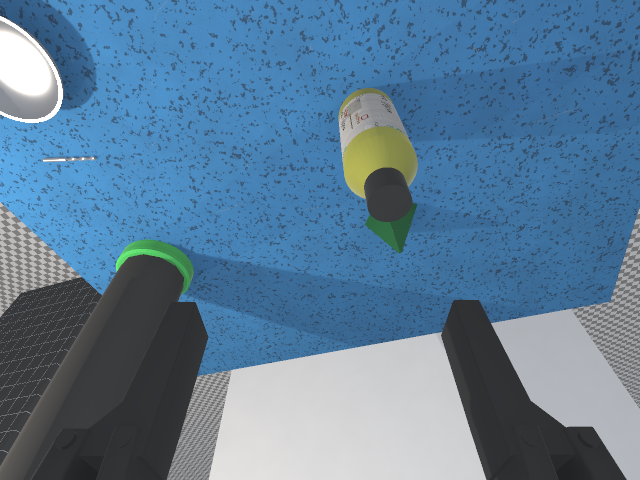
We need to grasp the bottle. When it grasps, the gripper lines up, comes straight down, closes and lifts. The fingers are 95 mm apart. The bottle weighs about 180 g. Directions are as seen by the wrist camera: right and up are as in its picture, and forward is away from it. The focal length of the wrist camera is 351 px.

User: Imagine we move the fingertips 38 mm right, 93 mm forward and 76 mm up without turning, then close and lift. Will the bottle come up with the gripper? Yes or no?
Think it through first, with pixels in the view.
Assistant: Open fingertips: (308, 171) and (453, 170)
Their height above the table: 123 mm
Way in: clear.
The fingers overlap it by 22 mm from their tips.
Width at the pads: 27 mm
Once gripped, the pads press on it about 5° from head-on.
Weight: about 180 g
Center of mass: (374, 145), 7 mm horizontally from the middle of where it's gripped
The pads can hold that.
Answer: Yes

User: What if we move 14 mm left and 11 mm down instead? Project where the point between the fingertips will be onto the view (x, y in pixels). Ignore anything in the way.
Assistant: (287, 347)

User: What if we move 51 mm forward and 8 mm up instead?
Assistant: (323, 283)
